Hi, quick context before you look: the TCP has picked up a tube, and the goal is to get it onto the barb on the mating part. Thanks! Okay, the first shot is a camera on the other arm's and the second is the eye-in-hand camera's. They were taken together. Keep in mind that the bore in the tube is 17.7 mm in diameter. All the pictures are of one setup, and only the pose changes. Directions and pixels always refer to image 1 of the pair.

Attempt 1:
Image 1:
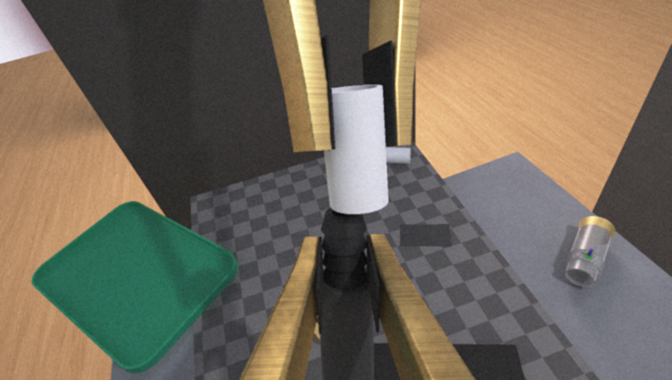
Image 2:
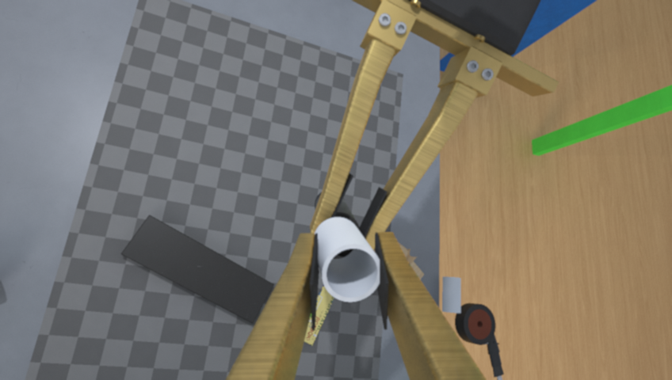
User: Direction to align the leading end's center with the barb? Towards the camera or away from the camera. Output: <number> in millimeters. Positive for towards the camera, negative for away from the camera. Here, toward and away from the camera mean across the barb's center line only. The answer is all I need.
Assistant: -2.8
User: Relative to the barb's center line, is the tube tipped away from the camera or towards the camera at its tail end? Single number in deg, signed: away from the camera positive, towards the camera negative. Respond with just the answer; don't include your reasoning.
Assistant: 0
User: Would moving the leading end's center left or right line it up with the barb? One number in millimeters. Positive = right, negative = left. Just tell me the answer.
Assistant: -5.6
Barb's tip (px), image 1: (343, 212)
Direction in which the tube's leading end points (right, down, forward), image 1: [0.09, 0.94, 0.33]

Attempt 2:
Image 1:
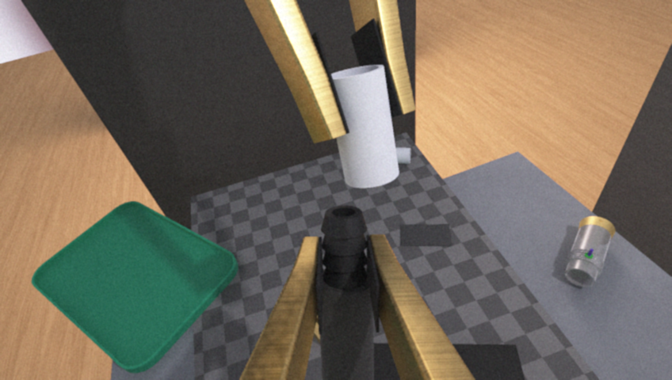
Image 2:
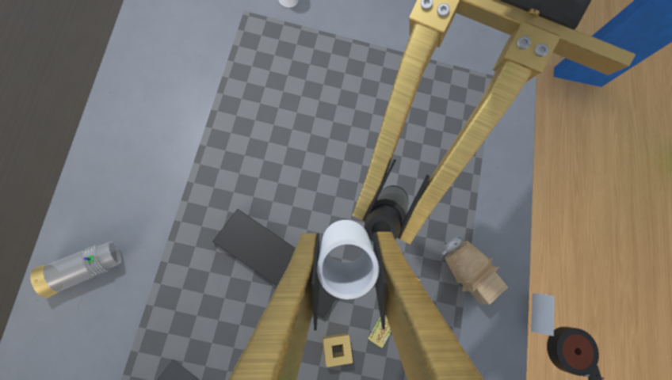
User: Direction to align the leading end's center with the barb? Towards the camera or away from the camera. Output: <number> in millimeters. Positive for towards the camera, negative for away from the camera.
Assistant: 11.2
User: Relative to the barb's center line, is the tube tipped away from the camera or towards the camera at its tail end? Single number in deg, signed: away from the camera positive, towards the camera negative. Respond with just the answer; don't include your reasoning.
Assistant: -5
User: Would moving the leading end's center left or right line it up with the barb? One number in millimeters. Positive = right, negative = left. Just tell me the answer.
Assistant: -10.8
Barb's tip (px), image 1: (343, 212)
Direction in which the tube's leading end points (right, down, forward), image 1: [0.20, 0.89, 0.40]

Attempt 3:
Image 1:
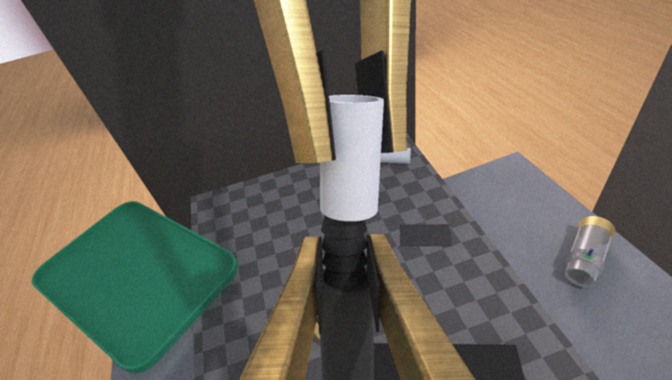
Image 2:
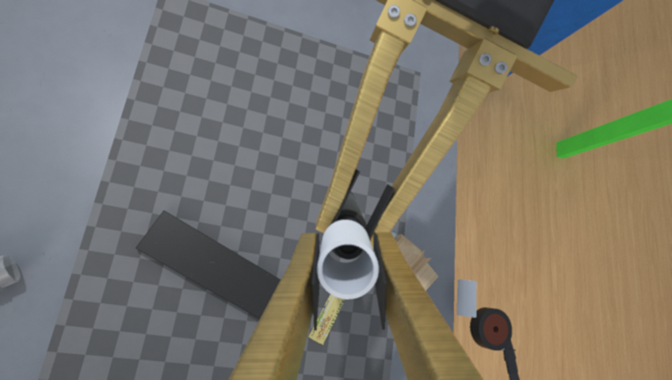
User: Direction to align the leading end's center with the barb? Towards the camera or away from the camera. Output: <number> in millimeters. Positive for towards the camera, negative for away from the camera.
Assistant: -0.5
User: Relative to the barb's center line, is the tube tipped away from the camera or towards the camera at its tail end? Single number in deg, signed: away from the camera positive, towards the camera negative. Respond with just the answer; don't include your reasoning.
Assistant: -2
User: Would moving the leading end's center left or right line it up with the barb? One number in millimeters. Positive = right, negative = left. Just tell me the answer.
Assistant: -1.9
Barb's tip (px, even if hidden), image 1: (343, 212)
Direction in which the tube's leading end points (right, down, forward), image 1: [-0.01, 0.94, 0.35]

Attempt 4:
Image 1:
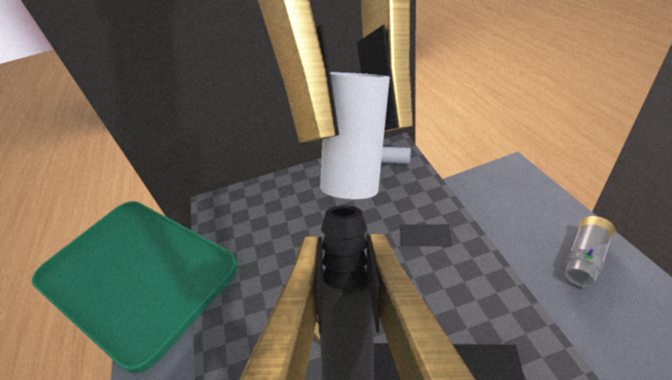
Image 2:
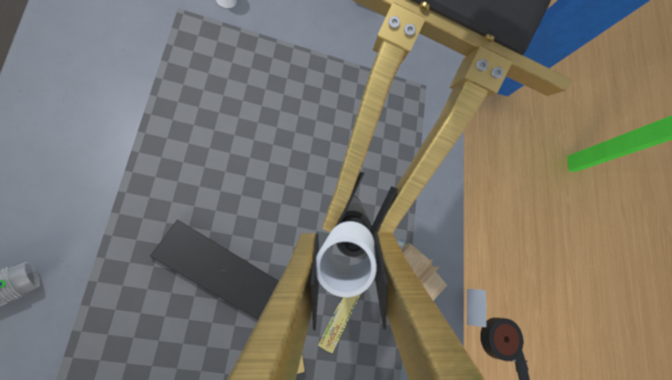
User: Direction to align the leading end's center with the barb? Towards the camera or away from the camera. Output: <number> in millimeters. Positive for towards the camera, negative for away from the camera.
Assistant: 0.0
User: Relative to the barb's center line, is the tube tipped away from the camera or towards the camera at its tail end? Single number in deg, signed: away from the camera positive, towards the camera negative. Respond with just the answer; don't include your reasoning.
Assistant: 0
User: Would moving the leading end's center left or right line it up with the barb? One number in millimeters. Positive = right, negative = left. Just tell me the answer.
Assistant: -2.2
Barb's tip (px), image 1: (343, 212)
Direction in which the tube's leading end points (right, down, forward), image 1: [-0.06, 0.94, 0.33]
